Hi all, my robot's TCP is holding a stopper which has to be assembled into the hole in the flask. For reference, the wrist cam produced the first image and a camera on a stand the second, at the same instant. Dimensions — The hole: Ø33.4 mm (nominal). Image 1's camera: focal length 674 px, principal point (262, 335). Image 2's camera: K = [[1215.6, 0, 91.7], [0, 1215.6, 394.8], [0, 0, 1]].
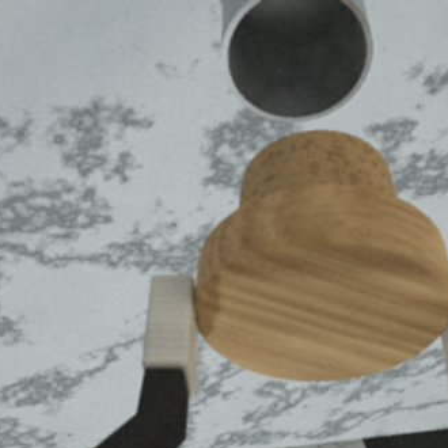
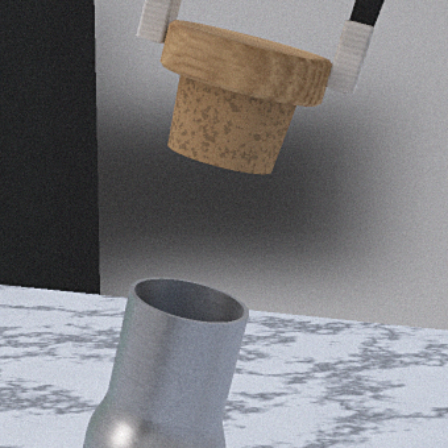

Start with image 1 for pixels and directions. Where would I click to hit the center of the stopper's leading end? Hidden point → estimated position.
(315, 188)
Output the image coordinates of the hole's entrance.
(297, 58)
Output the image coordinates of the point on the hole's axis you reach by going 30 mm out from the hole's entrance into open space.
(305, 139)
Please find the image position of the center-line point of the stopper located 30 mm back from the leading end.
(322, 308)
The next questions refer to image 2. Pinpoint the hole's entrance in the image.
(189, 299)
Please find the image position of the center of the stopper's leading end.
(219, 158)
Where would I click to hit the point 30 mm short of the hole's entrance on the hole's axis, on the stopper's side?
(212, 202)
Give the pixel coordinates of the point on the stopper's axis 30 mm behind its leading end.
(248, 52)
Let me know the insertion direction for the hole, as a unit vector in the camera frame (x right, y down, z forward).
[-0.19, 0.89, 0.41]
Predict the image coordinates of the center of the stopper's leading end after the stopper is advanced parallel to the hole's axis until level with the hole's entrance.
(187, 296)
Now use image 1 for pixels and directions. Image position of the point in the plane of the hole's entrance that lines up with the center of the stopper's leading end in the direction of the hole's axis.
(301, 67)
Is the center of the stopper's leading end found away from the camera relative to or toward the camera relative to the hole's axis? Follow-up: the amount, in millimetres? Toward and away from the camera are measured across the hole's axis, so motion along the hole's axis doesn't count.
Away, 2.5 mm
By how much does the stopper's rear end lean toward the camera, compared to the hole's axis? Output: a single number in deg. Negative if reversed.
-3
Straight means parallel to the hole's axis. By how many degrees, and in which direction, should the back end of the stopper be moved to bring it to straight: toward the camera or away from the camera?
3°, toward the camera
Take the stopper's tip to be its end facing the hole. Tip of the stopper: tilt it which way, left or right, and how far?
2° to the left
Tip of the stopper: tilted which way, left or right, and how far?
2° to the right
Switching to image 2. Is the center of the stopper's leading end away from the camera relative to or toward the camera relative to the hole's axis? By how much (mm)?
Away, 2.5 mm
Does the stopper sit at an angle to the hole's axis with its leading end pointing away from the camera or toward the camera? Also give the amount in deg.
Toward, 3 degrees
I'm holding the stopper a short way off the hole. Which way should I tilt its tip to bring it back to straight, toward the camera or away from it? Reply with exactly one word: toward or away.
away
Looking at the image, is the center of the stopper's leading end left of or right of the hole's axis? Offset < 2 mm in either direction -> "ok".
ok
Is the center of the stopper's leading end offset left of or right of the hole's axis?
Left
